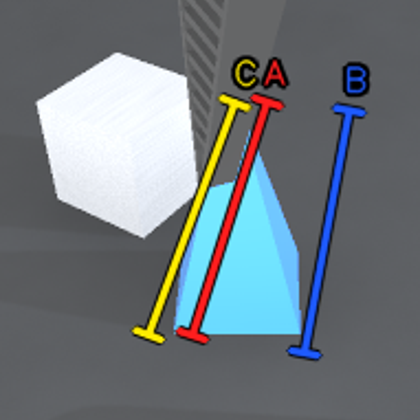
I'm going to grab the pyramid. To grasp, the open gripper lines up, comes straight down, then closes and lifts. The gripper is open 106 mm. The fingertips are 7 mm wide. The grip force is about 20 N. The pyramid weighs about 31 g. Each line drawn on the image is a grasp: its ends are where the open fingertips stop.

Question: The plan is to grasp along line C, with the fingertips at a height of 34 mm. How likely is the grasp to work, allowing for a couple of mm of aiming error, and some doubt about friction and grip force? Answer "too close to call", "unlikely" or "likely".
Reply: likely
